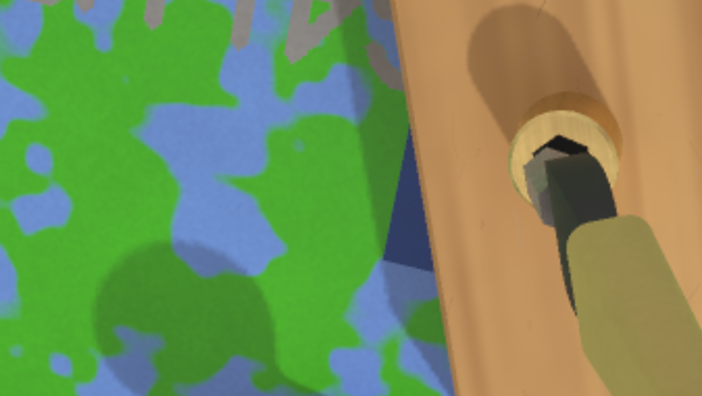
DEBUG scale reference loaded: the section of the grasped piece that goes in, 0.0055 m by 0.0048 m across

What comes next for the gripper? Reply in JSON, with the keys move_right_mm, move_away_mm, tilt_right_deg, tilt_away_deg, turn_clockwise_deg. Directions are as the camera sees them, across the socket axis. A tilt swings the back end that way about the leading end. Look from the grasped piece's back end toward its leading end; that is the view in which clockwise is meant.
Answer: {"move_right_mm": 0.9, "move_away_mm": 2.2, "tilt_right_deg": -14, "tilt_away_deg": 6, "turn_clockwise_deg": 1}
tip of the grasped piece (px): [550, 174]
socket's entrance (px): [562, 165]
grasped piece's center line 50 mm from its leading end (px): [664, 374]
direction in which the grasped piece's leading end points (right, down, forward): [-0.15, -0.35, 0.92]
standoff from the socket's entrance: 10 mm
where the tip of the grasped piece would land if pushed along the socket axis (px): [560, 142]
